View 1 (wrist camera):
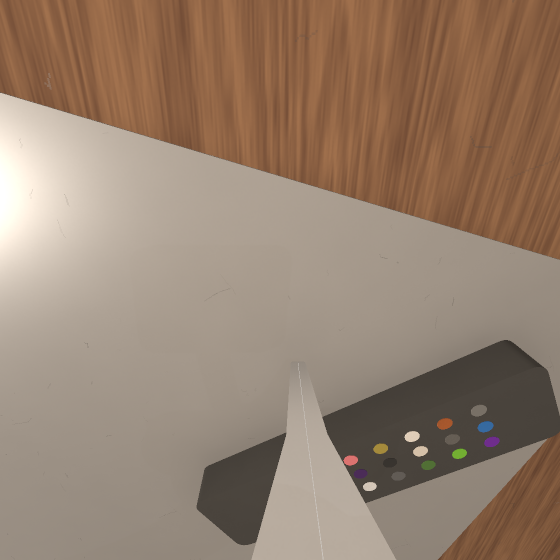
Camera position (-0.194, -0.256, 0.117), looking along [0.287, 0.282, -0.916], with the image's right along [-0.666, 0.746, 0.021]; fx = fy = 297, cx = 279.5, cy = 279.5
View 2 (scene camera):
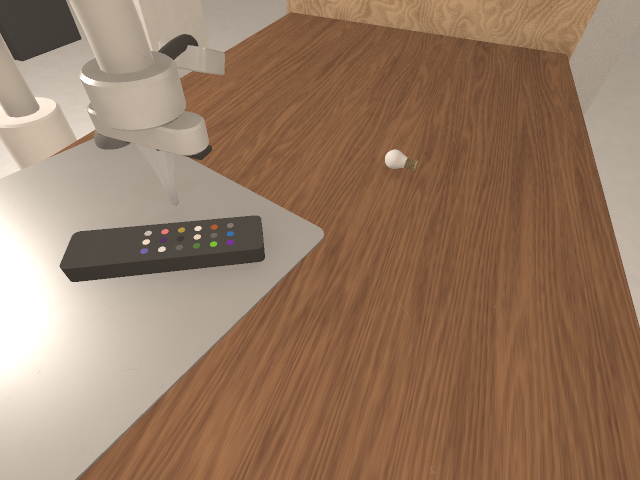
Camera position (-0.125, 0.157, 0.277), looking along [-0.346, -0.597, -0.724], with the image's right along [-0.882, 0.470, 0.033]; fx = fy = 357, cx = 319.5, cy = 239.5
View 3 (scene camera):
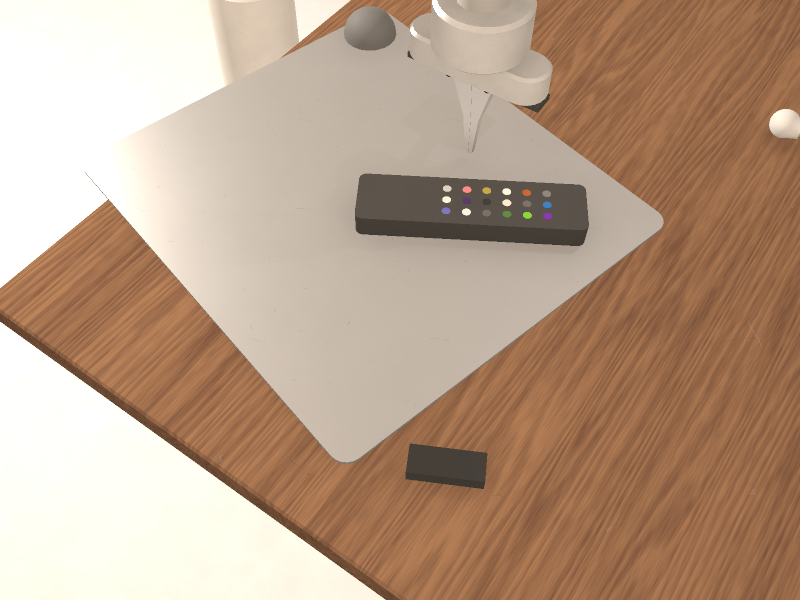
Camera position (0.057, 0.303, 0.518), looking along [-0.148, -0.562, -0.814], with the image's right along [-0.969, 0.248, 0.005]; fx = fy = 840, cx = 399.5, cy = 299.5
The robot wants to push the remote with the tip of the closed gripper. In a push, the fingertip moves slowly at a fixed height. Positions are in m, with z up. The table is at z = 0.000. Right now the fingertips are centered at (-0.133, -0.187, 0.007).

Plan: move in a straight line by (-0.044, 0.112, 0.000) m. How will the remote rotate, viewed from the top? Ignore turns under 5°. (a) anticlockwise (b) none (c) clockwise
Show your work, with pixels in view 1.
The push goes from (297, 364) to (509, 425).
In view 1, it goes mostly right.
The center of mass is at (362, 452). Projected to the push's height, it's at (361, 448).
The push's line passes above the center of mass.
Pushing right, above the center of mass, turns it clockwise.
Answer: c

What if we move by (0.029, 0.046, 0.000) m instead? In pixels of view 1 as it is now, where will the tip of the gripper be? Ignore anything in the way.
(323, 442)

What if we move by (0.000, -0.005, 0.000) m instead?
(290, 359)
